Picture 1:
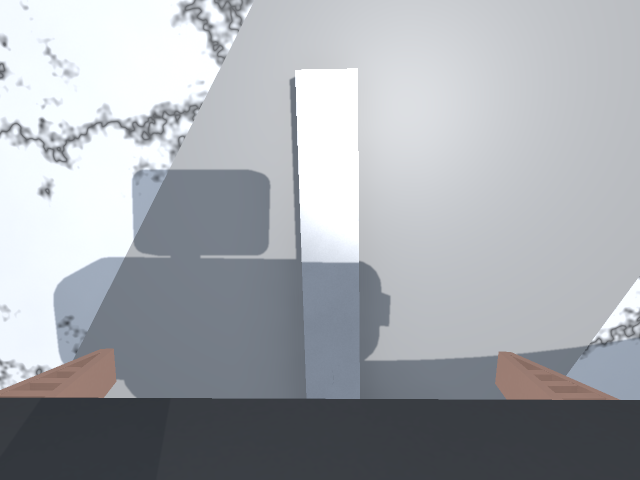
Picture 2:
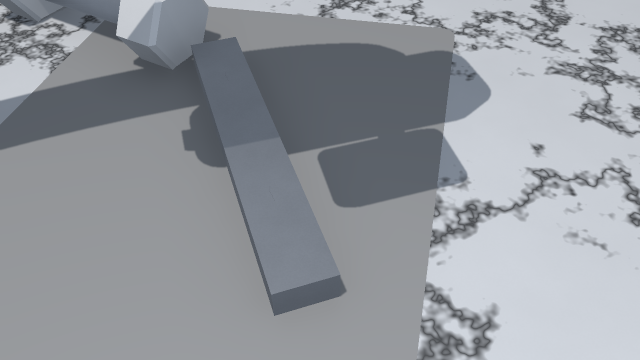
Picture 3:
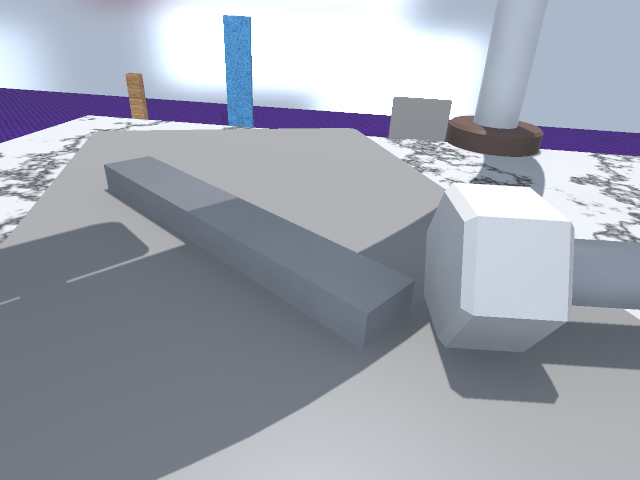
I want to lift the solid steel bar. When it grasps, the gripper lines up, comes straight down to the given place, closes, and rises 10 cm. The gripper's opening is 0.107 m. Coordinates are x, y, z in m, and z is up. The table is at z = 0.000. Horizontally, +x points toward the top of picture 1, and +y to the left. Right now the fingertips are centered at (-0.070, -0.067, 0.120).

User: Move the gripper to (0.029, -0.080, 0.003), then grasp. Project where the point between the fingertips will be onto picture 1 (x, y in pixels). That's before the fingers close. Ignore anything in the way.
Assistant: (335, 73)

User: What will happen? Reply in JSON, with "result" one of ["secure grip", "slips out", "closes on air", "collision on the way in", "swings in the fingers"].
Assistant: {"result": "swings in the fingers"}
